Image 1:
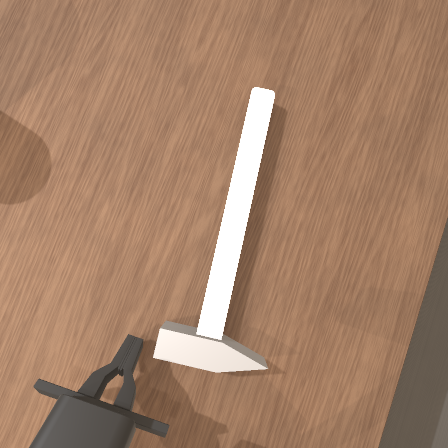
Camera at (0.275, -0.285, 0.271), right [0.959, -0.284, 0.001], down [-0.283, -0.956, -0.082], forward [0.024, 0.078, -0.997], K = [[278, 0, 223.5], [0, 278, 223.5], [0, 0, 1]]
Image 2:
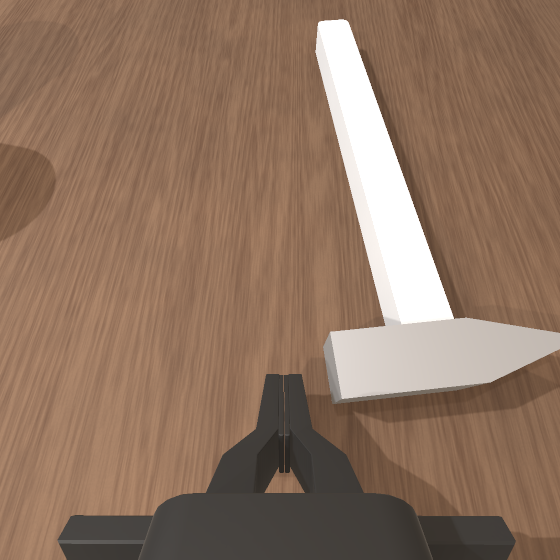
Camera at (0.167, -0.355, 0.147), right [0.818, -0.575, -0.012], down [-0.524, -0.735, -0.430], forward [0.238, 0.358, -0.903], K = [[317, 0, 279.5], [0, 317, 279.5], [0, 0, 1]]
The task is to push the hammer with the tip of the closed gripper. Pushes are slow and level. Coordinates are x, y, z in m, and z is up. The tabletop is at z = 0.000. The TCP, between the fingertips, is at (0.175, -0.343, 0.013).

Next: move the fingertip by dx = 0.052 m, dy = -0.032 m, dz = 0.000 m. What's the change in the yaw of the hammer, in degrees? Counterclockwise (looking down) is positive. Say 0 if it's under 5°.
23
